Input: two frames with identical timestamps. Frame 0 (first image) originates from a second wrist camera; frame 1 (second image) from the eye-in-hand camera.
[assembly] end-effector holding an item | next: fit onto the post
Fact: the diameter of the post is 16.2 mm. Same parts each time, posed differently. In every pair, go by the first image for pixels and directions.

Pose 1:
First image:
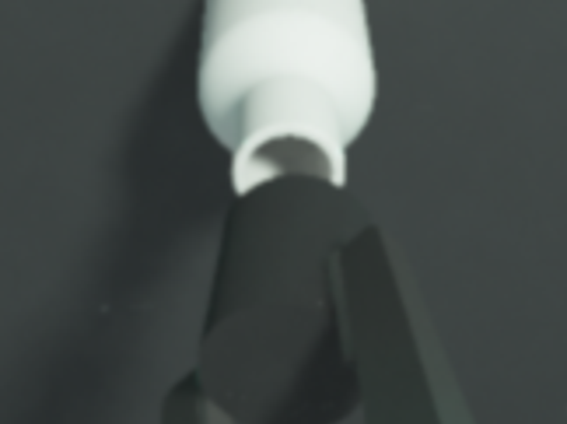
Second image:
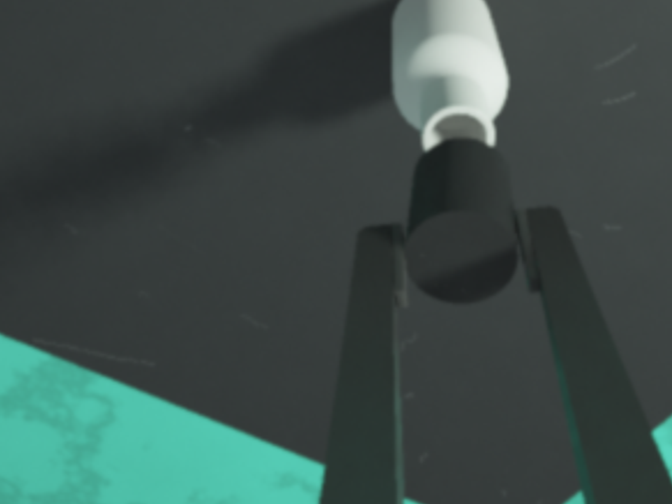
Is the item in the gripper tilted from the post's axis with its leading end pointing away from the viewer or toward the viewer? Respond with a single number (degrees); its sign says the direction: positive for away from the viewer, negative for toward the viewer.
-1
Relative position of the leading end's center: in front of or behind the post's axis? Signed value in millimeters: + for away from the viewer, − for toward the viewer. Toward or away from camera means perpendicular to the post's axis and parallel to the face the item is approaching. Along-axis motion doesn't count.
+1.8
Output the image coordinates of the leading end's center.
(298, 236)
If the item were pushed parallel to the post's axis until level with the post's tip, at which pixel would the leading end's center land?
(296, 183)
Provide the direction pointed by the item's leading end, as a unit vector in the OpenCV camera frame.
[0.09, -0.60, 0.80]
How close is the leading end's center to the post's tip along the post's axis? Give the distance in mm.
13.9 mm

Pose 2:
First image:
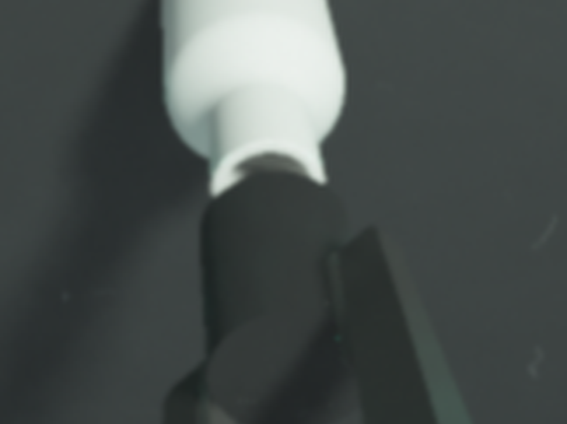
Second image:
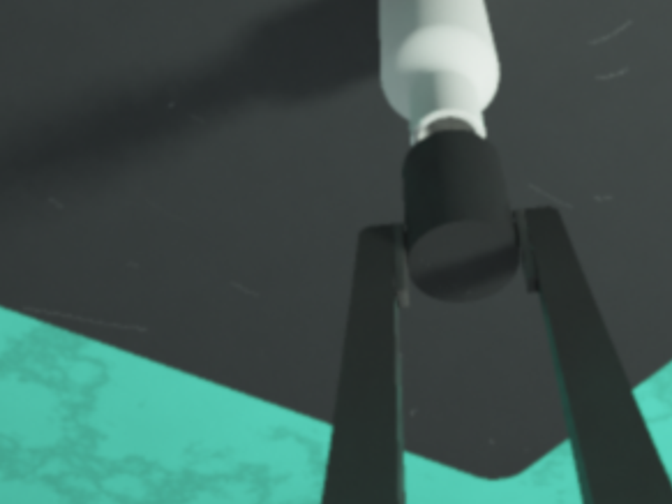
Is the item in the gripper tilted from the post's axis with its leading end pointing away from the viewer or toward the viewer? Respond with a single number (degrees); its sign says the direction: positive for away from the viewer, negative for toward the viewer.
0
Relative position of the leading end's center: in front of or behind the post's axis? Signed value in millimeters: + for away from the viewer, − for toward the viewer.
0.0
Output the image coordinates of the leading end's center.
(273, 231)
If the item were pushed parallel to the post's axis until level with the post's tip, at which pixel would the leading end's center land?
(268, 189)
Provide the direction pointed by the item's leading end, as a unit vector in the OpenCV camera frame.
[-0.07, -0.63, 0.77]
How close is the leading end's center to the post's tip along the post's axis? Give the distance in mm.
9.9 mm

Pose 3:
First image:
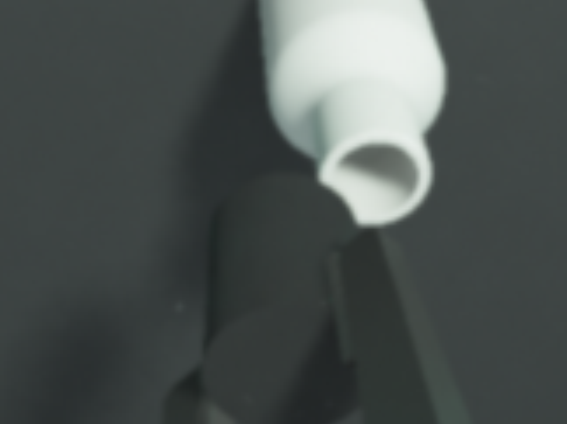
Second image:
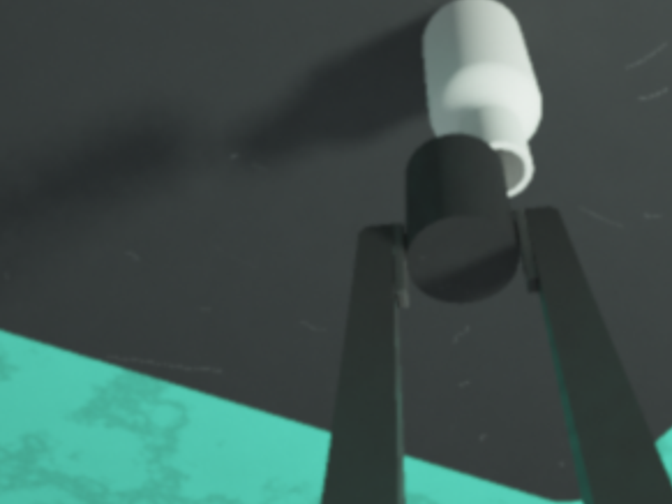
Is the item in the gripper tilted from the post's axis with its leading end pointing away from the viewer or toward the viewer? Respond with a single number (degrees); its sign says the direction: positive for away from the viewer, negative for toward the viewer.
+1
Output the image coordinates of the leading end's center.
(284, 235)
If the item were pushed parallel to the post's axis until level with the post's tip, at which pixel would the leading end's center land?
(279, 183)
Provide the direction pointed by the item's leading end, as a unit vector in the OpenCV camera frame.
[0.00, -0.60, 0.80]
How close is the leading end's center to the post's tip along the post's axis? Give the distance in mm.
12.7 mm

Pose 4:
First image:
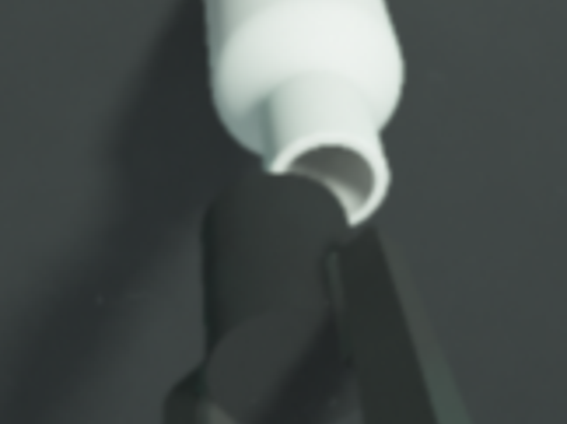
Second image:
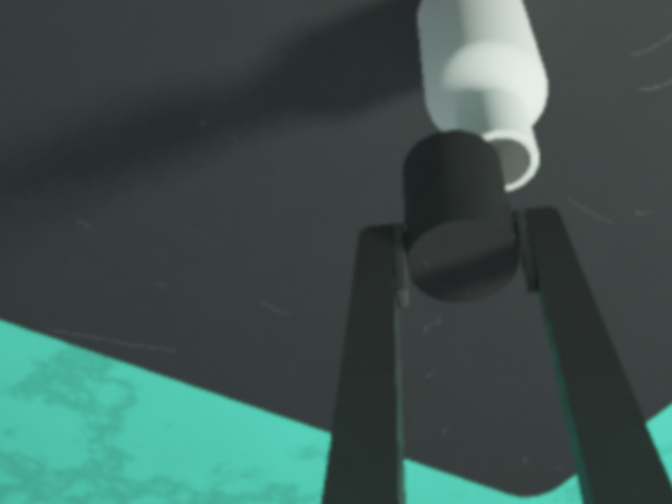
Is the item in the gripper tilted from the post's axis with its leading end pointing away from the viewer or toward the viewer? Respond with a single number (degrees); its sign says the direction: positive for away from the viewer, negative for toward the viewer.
+1
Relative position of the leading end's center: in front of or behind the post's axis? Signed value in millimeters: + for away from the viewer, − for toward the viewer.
+6.4
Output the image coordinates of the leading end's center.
(275, 232)
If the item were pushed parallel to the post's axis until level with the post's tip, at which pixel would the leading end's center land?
(275, 231)
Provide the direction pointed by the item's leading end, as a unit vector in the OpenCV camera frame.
[-0.06, -0.62, 0.78]
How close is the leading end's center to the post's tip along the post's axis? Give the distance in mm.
0.3 mm

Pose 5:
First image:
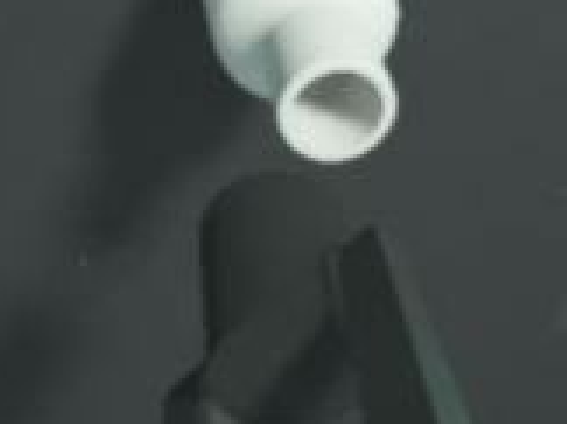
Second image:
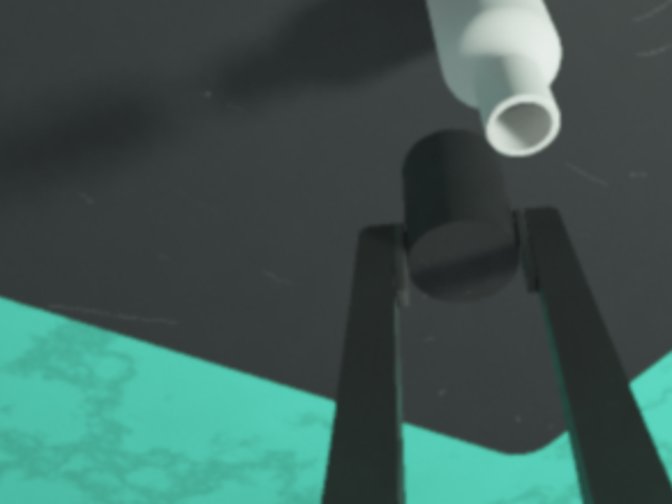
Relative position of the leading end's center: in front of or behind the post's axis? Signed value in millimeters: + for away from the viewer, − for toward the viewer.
+10.8
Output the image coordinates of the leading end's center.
(273, 231)
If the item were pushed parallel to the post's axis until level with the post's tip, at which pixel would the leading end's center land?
(266, 199)
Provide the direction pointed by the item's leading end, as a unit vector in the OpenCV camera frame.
[-0.07, -0.63, 0.77]
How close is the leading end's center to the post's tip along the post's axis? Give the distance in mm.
7.5 mm

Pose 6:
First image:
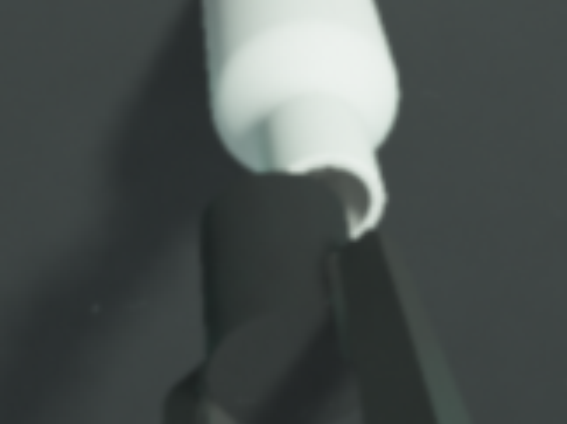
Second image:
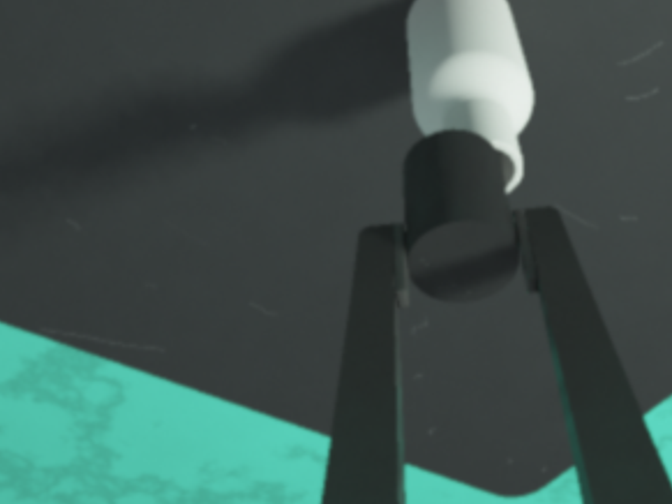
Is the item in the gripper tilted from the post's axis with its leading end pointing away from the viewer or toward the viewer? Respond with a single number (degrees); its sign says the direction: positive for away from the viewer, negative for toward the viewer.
0
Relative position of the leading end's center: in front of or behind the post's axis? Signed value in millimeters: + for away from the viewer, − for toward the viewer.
+1.7
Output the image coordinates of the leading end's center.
(274, 230)
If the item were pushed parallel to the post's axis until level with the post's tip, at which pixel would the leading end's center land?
(273, 223)
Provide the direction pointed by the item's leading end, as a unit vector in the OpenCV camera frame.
[-0.07, -0.63, 0.77]
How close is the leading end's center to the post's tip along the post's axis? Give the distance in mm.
1.6 mm
